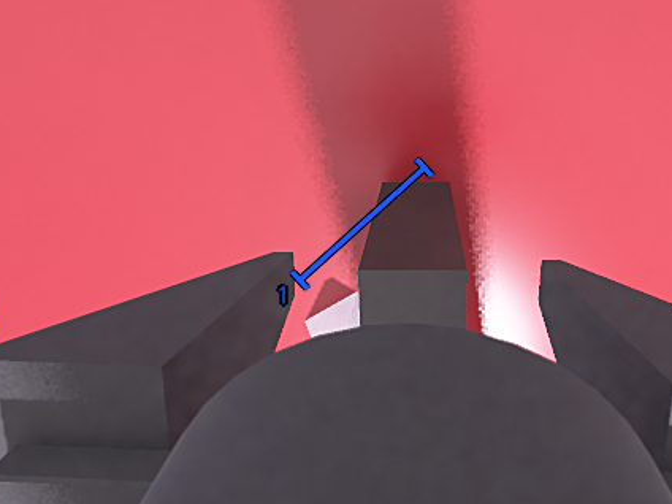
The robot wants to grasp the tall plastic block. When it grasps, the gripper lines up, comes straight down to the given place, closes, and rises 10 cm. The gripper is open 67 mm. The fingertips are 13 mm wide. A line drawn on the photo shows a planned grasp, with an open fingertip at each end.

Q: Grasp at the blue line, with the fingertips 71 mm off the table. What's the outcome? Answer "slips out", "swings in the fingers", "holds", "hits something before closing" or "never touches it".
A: slips out
